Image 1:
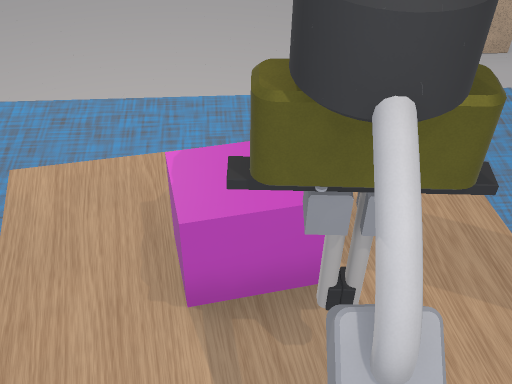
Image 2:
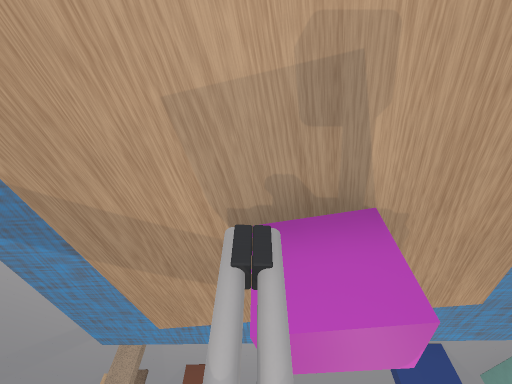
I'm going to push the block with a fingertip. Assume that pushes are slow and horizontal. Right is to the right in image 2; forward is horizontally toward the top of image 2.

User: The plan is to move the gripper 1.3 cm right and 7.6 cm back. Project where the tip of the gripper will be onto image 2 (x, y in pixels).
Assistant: (275, 323)

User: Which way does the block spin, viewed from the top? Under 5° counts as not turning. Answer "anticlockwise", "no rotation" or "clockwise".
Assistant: anticlockwise
